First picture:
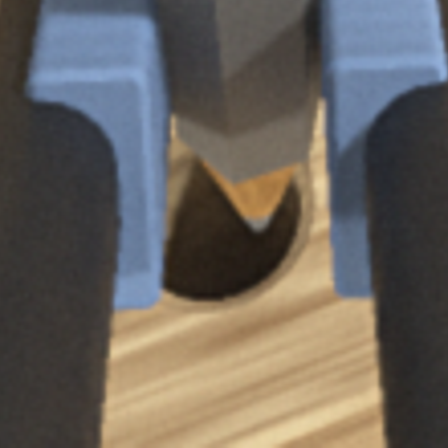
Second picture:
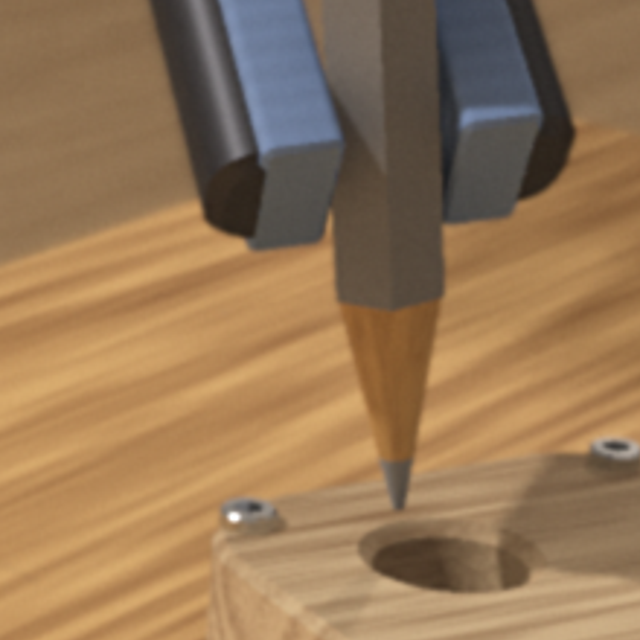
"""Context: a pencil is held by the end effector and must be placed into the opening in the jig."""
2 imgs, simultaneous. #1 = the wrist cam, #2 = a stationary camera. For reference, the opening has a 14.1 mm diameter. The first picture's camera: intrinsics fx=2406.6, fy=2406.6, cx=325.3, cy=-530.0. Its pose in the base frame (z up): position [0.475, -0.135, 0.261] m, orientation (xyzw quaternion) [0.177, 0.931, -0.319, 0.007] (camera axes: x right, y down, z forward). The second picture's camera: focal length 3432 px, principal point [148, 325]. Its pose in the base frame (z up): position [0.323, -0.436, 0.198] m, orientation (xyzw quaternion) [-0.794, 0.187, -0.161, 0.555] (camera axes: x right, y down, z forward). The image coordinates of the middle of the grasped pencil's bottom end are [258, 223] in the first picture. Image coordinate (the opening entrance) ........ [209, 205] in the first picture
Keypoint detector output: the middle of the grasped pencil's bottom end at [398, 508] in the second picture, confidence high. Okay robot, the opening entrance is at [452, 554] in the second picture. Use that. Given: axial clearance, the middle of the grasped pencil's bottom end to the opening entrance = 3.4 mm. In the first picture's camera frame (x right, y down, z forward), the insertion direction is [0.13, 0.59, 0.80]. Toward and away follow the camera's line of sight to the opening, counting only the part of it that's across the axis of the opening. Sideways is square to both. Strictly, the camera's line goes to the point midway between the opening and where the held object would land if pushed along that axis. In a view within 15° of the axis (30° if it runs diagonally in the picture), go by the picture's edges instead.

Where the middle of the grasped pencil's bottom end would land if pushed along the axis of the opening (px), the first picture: [265, 238]

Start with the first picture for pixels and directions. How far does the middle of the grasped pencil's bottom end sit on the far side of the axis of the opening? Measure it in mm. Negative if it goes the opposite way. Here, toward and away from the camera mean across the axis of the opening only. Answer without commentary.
-4.4

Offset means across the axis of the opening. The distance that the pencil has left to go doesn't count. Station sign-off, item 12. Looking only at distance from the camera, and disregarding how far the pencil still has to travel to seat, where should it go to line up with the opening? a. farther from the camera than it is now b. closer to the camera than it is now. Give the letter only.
a
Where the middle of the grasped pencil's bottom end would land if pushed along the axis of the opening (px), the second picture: [395, 543]
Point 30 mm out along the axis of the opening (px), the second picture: [479, 230]

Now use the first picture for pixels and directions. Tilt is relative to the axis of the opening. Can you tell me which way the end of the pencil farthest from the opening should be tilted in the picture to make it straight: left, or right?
Left

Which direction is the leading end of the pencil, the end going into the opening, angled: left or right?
left

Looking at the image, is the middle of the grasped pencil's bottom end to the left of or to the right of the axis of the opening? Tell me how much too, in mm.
2.8 mm right

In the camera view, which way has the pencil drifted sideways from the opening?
To the right
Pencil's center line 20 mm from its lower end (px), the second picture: [389, 297]

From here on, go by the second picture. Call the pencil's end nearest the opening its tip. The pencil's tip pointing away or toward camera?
away
